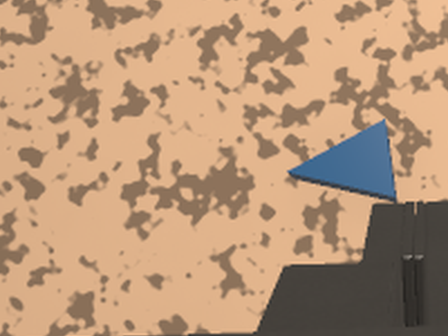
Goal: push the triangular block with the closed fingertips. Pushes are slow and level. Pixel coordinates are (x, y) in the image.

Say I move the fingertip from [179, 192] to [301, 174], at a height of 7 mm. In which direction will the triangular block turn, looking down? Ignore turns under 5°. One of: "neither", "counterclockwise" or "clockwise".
neither
